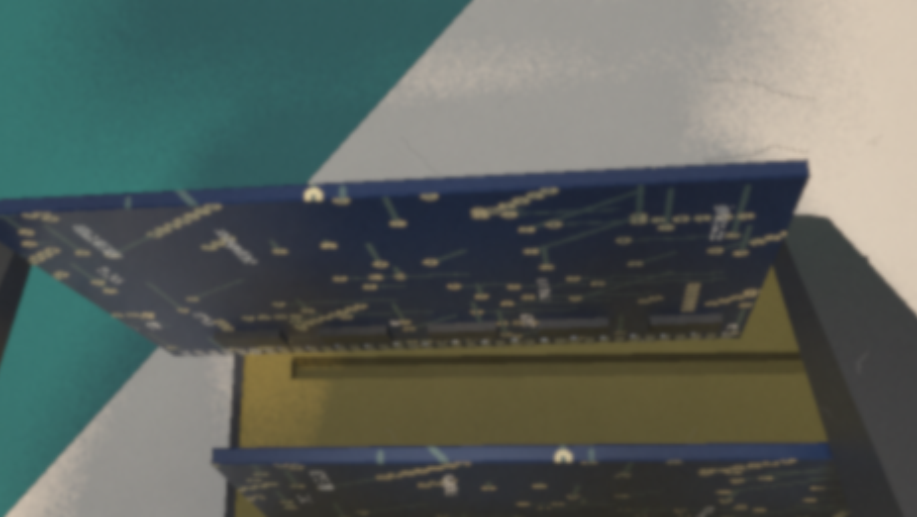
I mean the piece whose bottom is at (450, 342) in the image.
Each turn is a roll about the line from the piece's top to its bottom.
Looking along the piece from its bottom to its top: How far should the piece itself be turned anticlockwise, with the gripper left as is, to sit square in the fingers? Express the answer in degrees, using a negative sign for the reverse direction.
0.3
